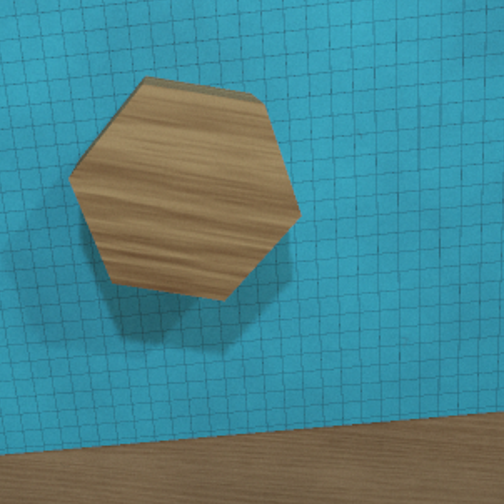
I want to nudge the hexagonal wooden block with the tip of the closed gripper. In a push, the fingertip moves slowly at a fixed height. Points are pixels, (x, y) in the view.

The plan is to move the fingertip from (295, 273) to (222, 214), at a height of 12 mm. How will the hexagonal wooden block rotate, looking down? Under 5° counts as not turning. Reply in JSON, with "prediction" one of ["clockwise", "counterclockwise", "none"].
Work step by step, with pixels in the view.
In the view, it goes mostly left.
The center of mass is at (183, 185).
The push's line passes through the center of mass.
Pushing left, through the center of mass, slides it with almost no turn.
Answer: {"prediction": "none"}
